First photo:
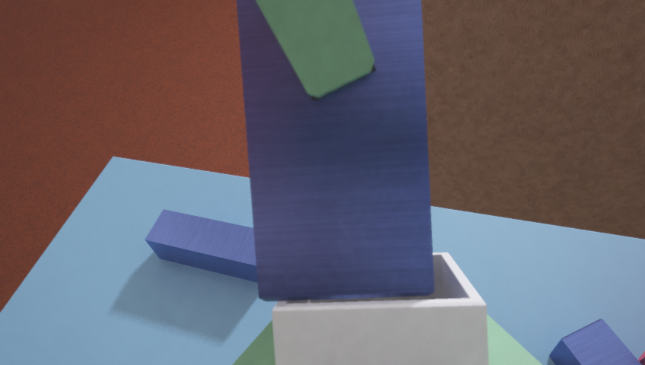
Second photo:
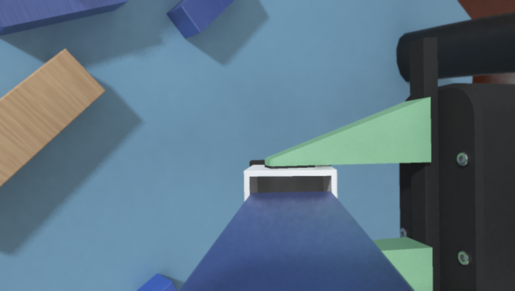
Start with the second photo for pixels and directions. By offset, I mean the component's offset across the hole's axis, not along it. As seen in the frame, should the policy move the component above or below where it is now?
Above

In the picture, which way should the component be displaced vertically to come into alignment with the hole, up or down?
Up

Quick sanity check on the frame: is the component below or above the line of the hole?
Below
